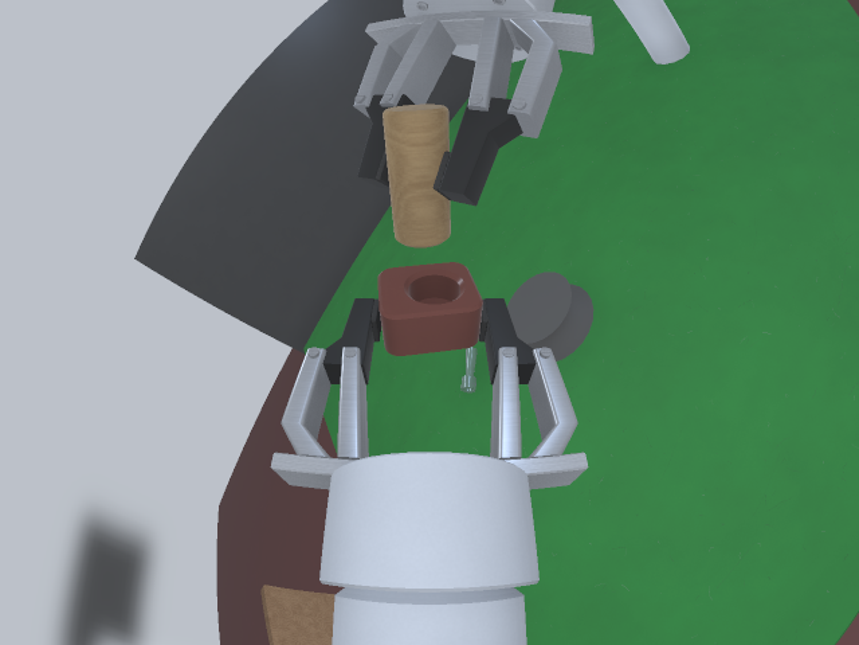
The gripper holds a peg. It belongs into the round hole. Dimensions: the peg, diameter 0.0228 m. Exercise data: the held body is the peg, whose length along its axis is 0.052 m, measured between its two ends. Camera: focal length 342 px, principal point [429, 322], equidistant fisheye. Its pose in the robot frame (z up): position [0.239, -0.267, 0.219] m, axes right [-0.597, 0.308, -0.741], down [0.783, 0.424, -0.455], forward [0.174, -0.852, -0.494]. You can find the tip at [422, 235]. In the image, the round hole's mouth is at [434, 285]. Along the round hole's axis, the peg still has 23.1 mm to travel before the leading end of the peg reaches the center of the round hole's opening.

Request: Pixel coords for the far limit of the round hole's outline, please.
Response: [433, 271]

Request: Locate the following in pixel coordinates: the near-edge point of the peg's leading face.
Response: [422, 247]

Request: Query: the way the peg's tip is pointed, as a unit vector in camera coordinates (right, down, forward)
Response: [0.04, 0.74, 0.67]

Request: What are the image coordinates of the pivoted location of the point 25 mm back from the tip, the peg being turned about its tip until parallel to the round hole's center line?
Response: [421, 177]

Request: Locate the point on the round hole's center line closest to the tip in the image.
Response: [434, 238]

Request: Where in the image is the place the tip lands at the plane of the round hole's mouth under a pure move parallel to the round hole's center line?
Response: [424, 282]

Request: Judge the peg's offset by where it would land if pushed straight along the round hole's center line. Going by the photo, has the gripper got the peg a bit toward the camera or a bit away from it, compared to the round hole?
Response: A bit away from the camera, 3 mm.

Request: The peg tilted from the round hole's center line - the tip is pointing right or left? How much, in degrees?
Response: 2° right

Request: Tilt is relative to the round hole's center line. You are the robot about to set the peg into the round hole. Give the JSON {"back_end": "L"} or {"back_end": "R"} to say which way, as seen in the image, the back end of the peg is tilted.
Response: {"back_end": "L"}

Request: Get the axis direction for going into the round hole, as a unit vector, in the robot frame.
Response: [0.70, -0.23, -0.68]

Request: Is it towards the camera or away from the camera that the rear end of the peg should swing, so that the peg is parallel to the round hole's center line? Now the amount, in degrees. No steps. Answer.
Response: 1° away
